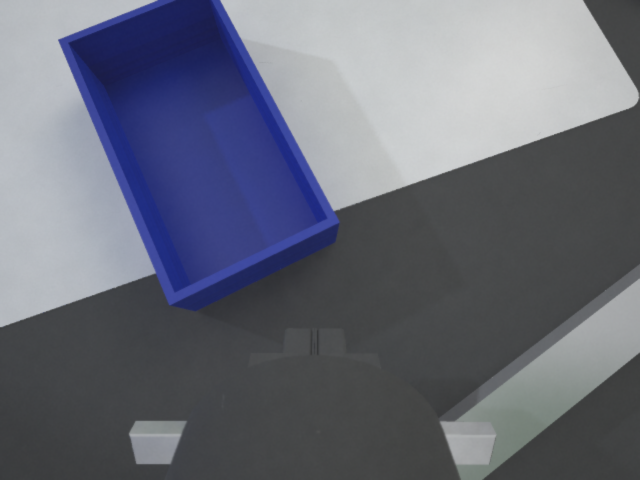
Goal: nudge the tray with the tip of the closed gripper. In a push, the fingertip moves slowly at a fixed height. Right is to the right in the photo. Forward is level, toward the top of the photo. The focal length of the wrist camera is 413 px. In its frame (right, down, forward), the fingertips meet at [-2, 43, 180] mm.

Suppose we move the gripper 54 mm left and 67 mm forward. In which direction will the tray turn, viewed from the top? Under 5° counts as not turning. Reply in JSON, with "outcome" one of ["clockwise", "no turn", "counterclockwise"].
{"outcome": "clockwise"}

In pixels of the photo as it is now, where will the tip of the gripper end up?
[200, 192]

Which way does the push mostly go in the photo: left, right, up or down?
up
